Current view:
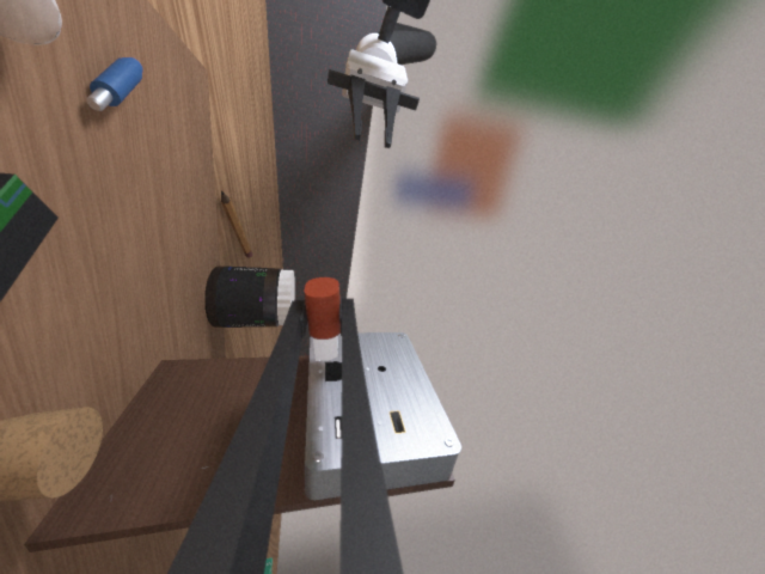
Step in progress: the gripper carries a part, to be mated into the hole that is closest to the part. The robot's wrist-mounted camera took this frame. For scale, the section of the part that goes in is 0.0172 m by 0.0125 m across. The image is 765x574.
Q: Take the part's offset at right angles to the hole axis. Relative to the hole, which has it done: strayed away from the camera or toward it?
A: away

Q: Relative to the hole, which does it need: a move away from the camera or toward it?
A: toward

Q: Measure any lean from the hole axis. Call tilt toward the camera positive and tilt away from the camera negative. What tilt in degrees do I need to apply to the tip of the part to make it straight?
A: +4°

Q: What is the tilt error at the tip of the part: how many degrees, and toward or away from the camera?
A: 4° away from the camera

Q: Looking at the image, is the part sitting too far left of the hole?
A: Yes

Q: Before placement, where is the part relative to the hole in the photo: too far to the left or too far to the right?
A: It's too far to the left.

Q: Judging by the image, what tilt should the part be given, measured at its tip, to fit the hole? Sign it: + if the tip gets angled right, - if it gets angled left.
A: -6°

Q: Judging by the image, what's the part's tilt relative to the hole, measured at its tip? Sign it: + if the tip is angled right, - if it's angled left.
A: 6°

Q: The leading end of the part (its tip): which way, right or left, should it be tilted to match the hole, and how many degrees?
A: Left, 6°
